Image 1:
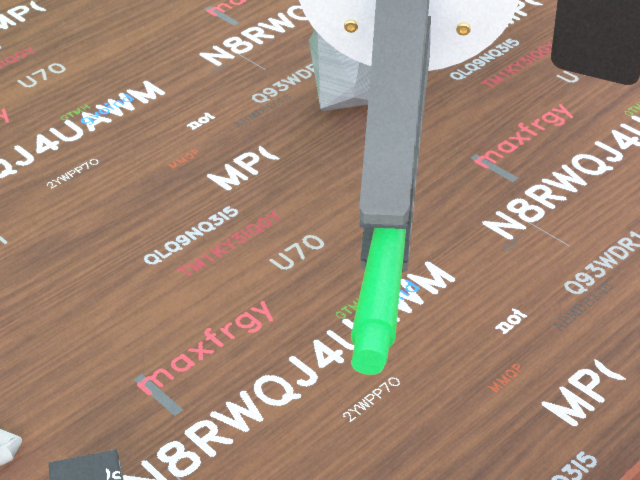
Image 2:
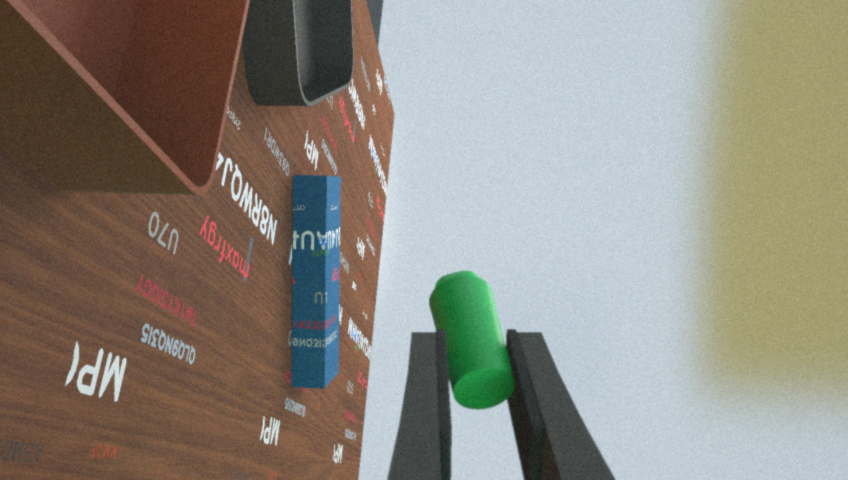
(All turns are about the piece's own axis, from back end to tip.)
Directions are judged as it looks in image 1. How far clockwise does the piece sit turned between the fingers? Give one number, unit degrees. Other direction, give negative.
14
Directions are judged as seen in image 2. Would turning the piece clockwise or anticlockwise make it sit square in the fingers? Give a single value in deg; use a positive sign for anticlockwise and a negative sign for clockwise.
-14
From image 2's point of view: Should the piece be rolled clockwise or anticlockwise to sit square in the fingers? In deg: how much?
clockwise, 14 degrees
